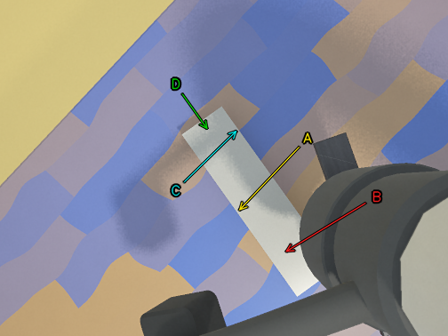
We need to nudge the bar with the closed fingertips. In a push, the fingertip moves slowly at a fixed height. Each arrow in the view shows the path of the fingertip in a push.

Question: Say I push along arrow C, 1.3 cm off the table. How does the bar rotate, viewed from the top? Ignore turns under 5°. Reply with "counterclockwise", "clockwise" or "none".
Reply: clockwise
